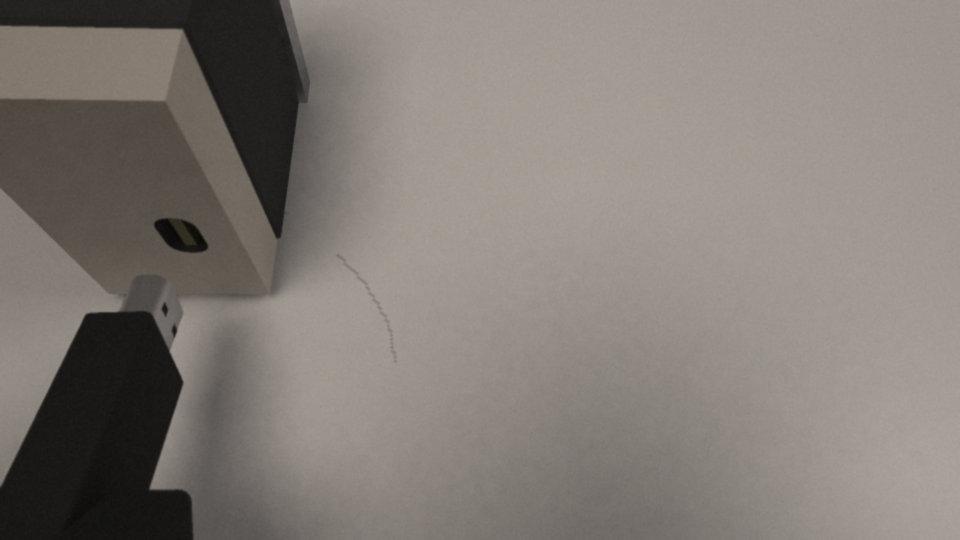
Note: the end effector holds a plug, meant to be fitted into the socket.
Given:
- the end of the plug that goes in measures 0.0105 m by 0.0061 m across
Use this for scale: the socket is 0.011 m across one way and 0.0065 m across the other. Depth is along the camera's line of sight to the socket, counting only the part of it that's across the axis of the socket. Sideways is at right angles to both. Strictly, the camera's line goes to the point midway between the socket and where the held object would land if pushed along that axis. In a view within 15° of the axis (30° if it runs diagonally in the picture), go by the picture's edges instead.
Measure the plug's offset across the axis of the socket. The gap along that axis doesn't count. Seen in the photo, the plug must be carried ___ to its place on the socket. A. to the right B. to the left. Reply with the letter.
A

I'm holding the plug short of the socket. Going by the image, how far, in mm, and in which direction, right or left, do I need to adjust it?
1.5 mm, right

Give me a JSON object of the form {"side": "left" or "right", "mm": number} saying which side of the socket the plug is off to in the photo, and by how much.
{"side": "left", "mm": 1.5}

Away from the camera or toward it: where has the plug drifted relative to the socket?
Away from it

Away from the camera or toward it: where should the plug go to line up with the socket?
Toward it

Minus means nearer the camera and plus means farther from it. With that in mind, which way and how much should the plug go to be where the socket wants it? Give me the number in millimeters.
-3.1 mm

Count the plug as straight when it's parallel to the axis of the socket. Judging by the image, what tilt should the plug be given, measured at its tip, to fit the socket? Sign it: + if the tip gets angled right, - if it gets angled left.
-7°

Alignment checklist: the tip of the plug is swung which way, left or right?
right

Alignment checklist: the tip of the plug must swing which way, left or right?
left

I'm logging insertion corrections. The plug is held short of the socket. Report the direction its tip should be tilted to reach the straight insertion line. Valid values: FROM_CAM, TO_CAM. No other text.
TO_CAM

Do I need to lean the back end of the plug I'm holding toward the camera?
No.

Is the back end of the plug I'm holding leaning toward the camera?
Yes.
